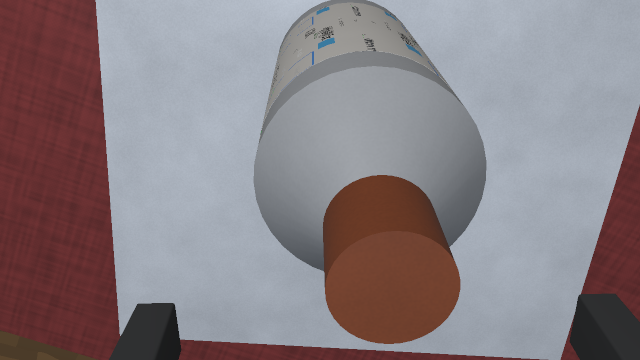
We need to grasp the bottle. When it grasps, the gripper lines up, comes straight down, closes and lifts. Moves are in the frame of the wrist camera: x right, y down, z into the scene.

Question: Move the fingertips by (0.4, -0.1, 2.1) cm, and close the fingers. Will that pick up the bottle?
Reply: Yes.

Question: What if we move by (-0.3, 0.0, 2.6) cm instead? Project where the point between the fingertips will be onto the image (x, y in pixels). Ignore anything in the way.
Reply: (352, 295)
